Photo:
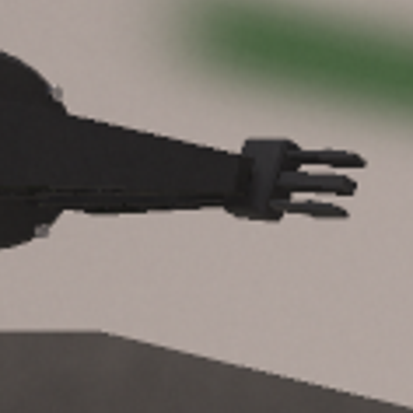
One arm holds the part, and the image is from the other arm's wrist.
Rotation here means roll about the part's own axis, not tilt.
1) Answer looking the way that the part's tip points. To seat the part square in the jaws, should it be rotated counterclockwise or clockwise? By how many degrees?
Clockwise, 16°

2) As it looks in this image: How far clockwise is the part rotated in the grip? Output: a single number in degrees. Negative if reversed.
16

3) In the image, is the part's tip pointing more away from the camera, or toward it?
Toward

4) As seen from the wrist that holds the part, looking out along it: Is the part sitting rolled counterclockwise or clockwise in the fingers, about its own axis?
Counterclockwise

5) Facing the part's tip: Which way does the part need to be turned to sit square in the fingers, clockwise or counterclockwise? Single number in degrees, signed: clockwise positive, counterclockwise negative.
-16
